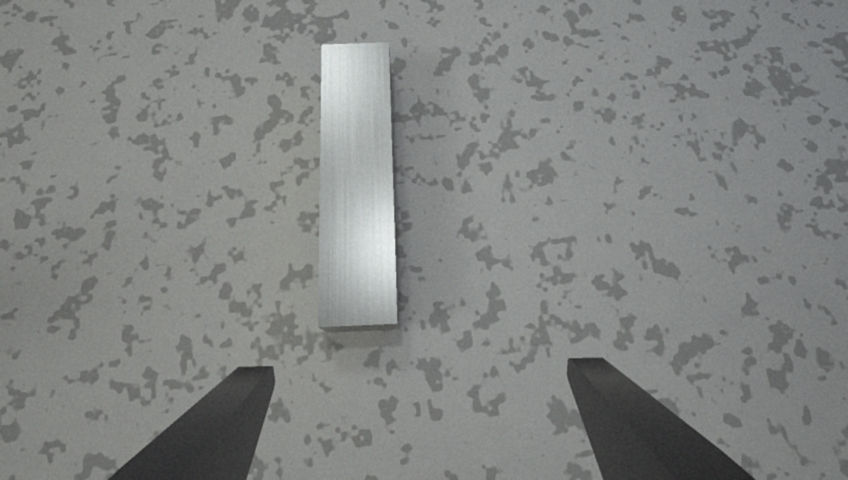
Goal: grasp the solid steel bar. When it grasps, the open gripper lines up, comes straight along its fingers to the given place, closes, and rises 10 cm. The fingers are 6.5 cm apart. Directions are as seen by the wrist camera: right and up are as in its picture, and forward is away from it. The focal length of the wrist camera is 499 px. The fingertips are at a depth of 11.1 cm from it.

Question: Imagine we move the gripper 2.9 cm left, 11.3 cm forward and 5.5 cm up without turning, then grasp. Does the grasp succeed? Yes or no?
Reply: Yes

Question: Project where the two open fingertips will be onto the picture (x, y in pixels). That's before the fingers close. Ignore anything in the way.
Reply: [285, 183] and [430, 180]

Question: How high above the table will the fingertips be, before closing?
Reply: 1.1 cm

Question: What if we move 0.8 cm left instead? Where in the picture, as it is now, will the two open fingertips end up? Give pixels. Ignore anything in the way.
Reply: [237, 373] and [530, 366]

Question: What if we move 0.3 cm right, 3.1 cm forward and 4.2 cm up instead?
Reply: [316, 196] and [546, 191]

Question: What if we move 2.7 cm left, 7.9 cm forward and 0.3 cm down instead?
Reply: [265, 325] and [437, 321]

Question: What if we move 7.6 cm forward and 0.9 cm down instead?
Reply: [335, 342] and [508, 337]
